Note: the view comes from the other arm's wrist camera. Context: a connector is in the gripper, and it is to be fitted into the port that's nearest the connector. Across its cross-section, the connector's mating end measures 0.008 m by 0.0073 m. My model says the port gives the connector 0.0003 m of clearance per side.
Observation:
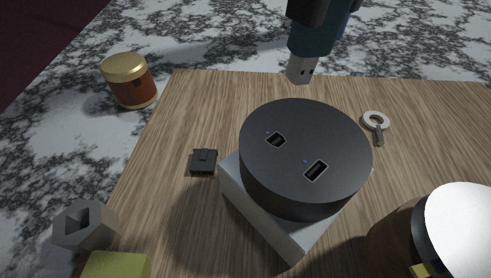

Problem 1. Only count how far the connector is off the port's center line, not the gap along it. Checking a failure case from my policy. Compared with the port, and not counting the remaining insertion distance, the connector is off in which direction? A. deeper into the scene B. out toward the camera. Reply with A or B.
B
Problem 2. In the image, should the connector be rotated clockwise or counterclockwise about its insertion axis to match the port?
counterclockwise
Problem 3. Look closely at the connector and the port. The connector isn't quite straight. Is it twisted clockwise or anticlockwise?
clockwise
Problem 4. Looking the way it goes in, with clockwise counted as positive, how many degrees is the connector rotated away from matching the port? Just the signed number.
+26.9
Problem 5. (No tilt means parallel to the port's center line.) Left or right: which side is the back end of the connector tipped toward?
Right
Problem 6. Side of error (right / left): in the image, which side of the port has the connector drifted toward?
Right
